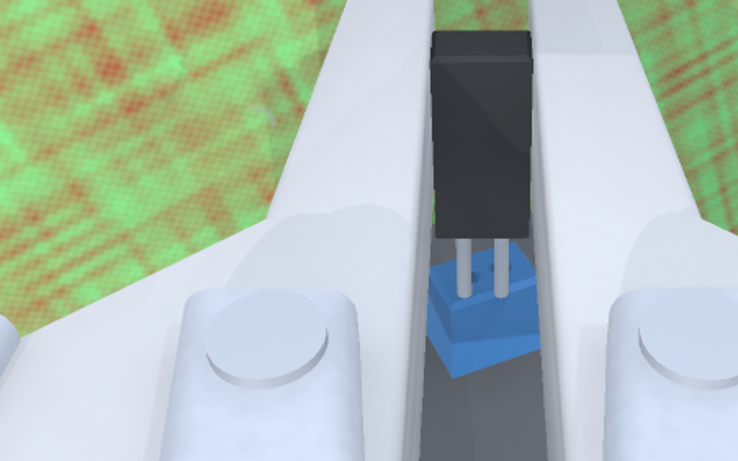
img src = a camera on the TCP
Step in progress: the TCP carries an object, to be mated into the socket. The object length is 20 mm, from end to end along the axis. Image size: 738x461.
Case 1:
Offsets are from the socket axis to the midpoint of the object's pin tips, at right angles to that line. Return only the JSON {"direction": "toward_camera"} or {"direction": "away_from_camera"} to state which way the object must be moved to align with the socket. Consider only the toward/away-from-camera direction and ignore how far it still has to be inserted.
{"direction": "away_from_camera"}
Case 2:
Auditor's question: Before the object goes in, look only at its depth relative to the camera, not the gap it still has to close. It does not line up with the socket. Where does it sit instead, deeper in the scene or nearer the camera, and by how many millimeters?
Nearer the camera, 4.6 mm
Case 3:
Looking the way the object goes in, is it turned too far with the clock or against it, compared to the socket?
With it
